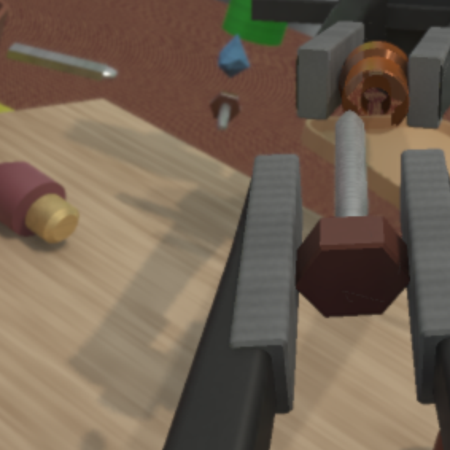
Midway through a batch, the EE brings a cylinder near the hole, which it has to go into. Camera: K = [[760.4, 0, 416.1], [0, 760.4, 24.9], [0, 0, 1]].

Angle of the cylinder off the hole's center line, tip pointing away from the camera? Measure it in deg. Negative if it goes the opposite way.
-22
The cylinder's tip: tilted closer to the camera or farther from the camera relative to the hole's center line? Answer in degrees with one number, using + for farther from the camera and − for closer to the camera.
-22
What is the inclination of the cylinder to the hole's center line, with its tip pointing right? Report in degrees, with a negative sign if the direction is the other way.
-6
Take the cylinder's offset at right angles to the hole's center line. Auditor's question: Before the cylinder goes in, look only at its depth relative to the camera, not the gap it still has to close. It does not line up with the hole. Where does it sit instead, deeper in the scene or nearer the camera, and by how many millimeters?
Deeper in the scene, 0.8 mm
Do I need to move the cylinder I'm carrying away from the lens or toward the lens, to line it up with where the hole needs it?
I need to move it toward the lens.
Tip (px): (349, 115)
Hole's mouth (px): (375, 102)
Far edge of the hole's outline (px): (373, 117)
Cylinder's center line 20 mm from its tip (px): (351, 189)
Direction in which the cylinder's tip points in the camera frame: [-0.09, -0.53, 0.84]
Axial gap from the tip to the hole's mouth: 8.8 mm
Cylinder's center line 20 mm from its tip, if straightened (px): (343, 150)
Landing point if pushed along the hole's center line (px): (351, 103)
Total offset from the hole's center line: 4.8 mm
